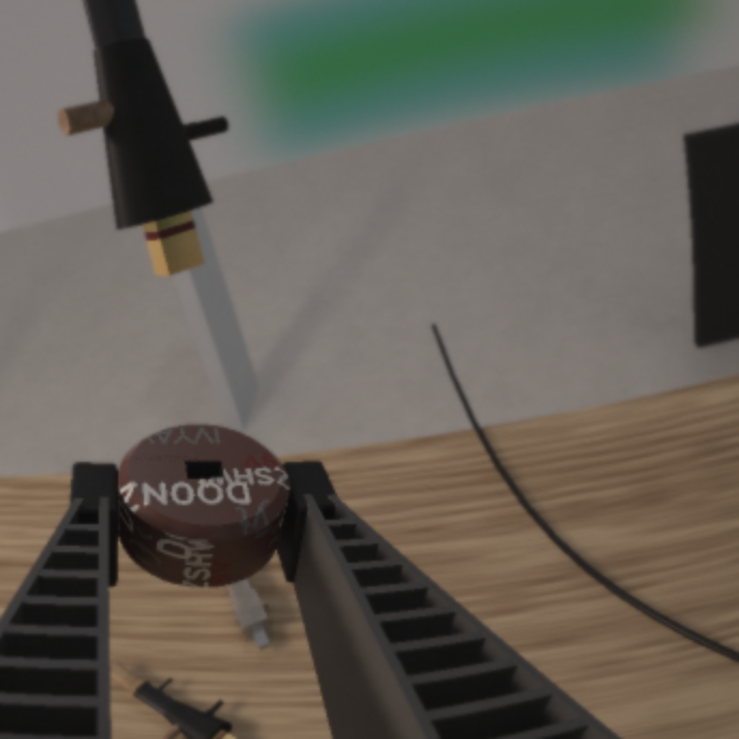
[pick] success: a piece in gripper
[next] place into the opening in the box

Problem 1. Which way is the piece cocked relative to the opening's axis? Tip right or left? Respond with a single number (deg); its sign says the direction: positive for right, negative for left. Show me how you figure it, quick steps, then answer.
Tip at (180, 269)
30 mm back along its center line: (135, 98)
If it were straight, that would be at (192, 97)
The difference has a component of 60.8 px left
At about 6.15 px/mm, that's 60.8 / 6.15 = 9.9 mm
Its back end leans asin(9.9 / 30) = 19° that way, so its tip points right
=> +19
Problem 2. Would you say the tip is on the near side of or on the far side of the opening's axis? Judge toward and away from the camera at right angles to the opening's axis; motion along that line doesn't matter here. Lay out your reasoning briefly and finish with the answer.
Tip at (180, 269), opening at (204, 469)
Gap along the axis ≈ 43.0 mm
Pushed straight in, it lands at (166, 461)
Its miss has a component of 4.9 px to the far side
Scale that way ≈ 3.26 px/mm
Offset = 4.9 / 3.26 = 1.5 mm
=> Far side
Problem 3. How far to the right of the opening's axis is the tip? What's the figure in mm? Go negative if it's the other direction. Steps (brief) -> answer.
Tip at (180, 269), opening at (204, 469)
Gap along the axis ≈ 43.0 mm
Pushed straight in, it lands at (166, 461)
Its miss has a component of 39.0 px left
Scale that way ≈ 5.01 px/mm
Offset = 39.0 / 5.01 = 7.8 mm
=> -7.8
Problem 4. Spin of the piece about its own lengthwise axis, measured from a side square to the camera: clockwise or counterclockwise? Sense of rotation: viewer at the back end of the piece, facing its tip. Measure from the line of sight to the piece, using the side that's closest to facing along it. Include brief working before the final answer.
Across its tip, its midline runs from (162, 275) to (197, 263)
Square to the camera, that would run from (160, 275) to (200, 264)
So it's rolled about 28° counterclockwise
=> Counterclockwise
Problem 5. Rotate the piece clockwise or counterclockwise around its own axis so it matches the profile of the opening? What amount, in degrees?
Clockwise, 28 degrees
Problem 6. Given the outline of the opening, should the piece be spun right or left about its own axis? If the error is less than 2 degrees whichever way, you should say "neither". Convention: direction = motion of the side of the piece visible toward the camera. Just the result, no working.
Left
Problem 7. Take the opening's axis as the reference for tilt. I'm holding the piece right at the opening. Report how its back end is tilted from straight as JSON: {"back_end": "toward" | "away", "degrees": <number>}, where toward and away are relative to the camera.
{"back_end": "away", "degrees": 16}
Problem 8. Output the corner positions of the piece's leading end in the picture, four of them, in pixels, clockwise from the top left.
(155, 275), (190, 263), (205, 263), (169, 276)
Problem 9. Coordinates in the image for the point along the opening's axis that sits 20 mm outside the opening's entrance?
(213, 388)
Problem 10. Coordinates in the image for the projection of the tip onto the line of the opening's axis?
(225, 277)
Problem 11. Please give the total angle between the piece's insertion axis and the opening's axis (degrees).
25 degrees
